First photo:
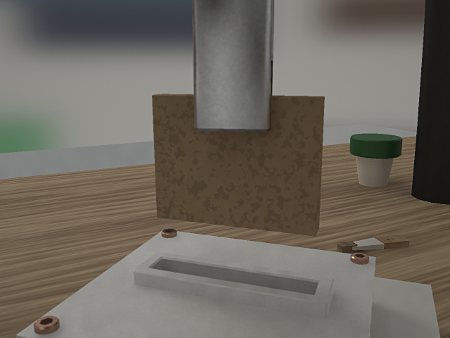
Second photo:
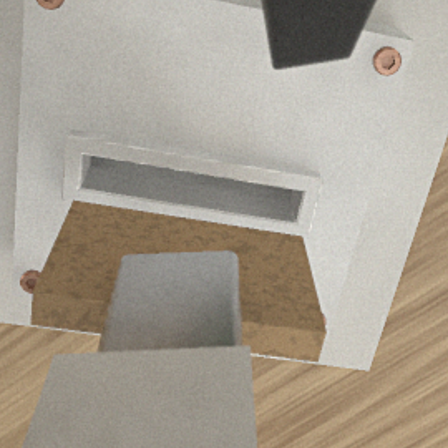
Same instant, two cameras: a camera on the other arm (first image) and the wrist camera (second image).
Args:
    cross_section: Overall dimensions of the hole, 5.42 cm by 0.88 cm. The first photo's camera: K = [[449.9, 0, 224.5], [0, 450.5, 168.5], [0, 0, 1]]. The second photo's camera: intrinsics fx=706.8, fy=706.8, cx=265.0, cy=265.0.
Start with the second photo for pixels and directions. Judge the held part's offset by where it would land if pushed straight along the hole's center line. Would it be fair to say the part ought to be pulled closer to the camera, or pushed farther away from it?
pulled

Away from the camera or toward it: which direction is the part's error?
Away from the camera.

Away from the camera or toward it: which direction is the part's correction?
Toward the camera.

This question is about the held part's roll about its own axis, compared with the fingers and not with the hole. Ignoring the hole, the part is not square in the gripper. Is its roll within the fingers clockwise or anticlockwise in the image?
Clockwise

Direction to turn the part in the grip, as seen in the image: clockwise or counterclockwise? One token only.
counterclockwise
